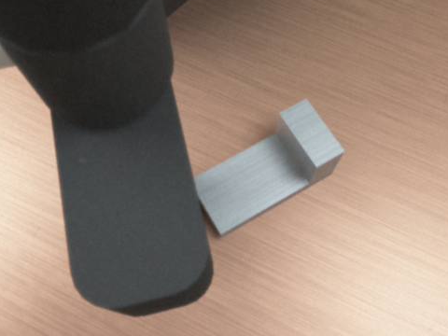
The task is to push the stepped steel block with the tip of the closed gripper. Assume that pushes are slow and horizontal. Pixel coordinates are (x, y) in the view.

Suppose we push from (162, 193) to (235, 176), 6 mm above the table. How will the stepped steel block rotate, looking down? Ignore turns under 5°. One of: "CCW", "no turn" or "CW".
no turn
